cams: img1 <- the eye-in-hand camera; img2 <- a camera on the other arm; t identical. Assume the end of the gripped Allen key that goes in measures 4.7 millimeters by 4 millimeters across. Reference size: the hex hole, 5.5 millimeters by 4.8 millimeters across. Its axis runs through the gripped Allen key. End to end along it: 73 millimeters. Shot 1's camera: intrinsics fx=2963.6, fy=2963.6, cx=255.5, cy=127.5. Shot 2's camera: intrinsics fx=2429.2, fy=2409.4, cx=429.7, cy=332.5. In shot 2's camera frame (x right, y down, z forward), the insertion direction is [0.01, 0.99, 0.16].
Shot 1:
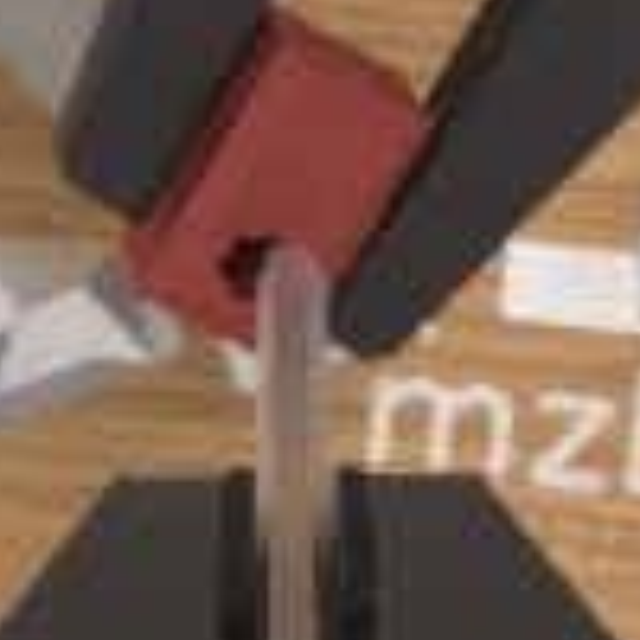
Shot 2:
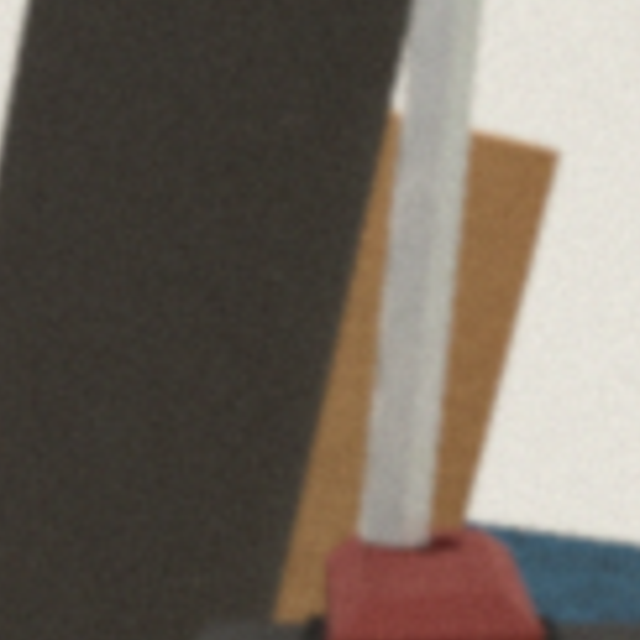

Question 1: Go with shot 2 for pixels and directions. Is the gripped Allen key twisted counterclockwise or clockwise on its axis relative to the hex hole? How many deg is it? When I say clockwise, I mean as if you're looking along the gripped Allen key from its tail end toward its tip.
8.7° counterclockwise
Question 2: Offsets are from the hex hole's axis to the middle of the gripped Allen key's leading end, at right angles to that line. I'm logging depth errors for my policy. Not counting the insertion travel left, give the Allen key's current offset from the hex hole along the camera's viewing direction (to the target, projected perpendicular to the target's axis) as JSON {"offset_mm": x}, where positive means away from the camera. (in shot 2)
{"offset_mm": -1.2}
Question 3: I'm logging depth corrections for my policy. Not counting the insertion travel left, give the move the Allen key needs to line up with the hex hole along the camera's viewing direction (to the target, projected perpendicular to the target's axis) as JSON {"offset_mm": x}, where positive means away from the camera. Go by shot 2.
{"offset_mm": 1.2}
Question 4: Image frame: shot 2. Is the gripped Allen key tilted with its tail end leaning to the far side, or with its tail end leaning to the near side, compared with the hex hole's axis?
far side
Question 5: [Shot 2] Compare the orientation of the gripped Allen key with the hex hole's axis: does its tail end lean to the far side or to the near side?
far side
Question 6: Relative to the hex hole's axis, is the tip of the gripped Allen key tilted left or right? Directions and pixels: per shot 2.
left
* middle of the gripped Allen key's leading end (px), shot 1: (291, 271)
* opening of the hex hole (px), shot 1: (255, 267)
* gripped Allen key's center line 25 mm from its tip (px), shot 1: (294, 398)
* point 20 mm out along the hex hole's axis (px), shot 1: (292, 369)
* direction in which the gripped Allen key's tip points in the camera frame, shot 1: [0.01, -0.27, 0.96]
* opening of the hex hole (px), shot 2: (426, 544)
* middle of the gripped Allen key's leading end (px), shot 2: (391, 543)
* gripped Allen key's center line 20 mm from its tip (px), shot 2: (423, 243)
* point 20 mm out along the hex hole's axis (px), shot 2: (423, 246)
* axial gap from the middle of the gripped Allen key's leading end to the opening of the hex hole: 0.4 mm
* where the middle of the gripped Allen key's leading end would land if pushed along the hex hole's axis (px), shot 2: (392, 548)
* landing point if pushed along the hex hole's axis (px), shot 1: (291, 269)
